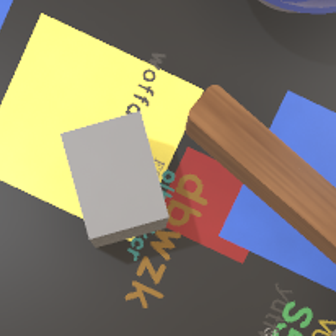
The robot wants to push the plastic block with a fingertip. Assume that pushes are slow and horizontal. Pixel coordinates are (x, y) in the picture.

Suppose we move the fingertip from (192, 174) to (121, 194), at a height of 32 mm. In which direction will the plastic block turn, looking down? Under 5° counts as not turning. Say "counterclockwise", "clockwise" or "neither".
clockwise
